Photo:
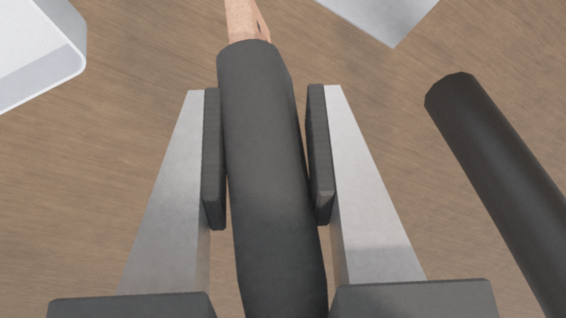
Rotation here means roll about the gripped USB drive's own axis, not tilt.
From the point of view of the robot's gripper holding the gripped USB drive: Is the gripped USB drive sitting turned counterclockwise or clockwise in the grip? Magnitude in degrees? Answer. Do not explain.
Counterclockwise, 16 degrees
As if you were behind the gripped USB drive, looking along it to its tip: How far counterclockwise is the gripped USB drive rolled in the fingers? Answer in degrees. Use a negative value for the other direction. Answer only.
+16
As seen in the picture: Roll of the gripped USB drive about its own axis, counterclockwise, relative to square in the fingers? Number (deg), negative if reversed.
+16
